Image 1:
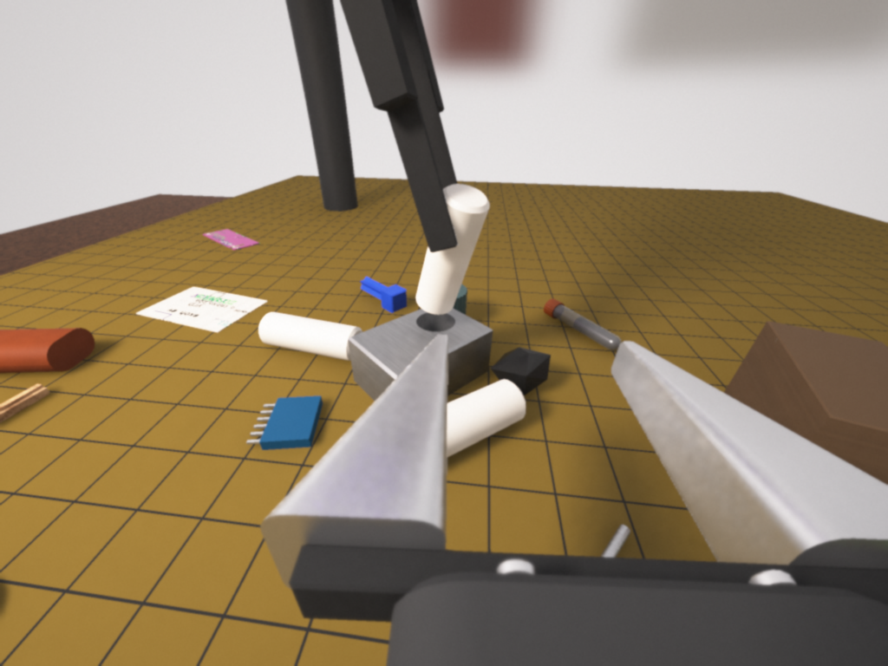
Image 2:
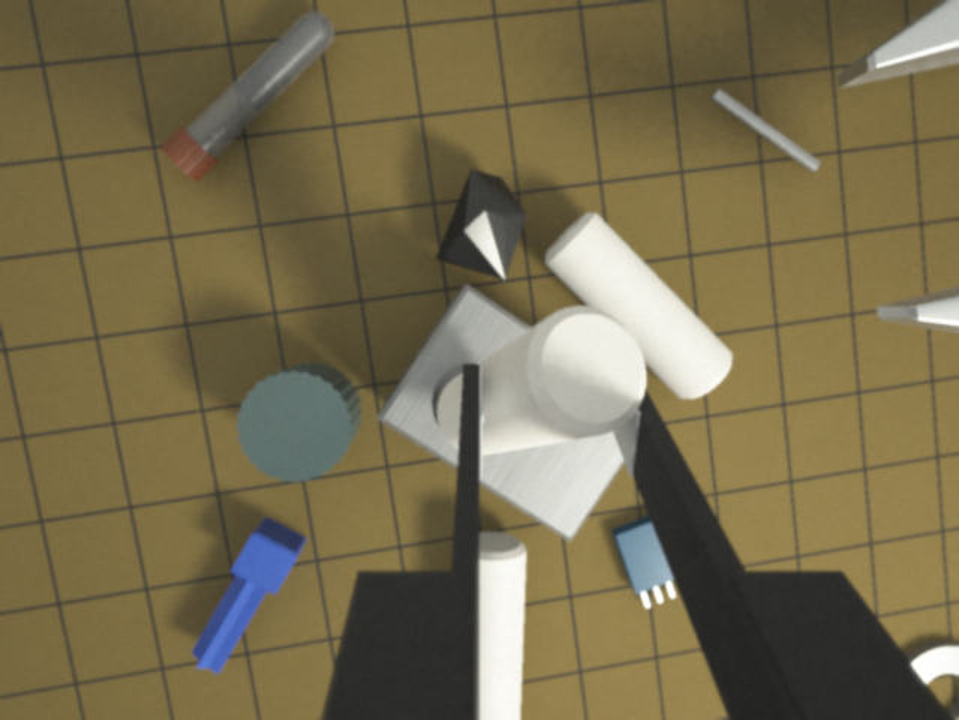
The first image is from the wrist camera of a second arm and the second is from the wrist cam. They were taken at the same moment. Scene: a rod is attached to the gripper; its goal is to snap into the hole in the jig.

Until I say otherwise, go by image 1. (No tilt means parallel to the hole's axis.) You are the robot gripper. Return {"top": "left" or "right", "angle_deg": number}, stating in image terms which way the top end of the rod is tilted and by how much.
{"top": "right", "angle_deg": 12}
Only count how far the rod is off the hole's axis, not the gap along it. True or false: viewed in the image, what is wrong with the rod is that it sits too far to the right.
False
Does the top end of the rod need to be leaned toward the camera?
No
